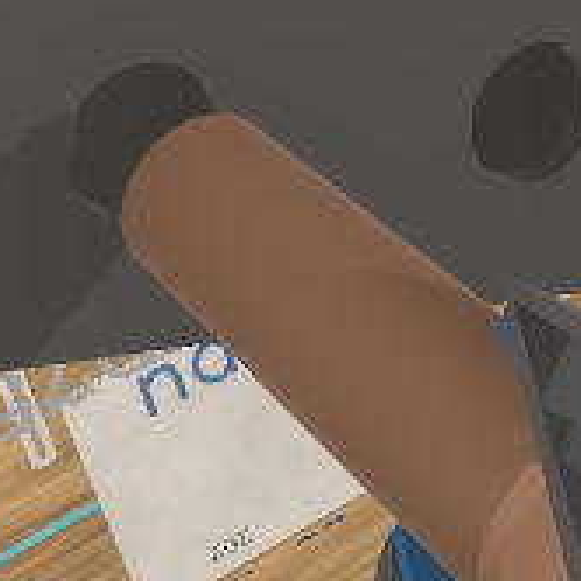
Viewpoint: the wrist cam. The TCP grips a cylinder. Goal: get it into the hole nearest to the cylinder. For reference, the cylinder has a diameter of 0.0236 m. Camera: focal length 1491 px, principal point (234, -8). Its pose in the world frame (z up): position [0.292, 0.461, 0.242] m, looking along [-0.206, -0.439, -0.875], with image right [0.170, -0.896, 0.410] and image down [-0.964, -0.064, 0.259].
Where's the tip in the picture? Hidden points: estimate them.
(192, 188)

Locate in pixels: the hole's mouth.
(146, 142)

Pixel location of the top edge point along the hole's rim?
(145, 62)

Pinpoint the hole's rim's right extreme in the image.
(224, 129)

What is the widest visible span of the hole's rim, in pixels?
170

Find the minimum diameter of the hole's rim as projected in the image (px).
146

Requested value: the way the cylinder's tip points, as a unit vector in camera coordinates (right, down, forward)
[-0.54, -0.35, 0.76]

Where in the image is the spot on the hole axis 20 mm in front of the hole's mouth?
(200, 195)

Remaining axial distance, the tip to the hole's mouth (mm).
17.6 mm

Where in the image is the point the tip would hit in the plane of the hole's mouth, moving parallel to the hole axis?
(145, 142)

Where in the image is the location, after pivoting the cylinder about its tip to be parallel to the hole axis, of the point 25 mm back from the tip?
(273, 266)

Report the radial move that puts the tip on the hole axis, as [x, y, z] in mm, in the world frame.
[0.0, -0.2, 0.0]

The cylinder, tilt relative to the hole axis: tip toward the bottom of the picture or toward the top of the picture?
Up

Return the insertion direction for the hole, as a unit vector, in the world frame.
[0.00, 0.00, -1.00]

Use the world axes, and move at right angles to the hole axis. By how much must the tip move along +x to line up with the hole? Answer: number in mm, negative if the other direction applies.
0.0

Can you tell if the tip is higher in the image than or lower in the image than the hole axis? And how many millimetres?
0.1 mm higher

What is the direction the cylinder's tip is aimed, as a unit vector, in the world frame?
[0.09, 0.17, -0.98]

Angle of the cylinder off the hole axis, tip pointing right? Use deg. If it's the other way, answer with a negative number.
-9
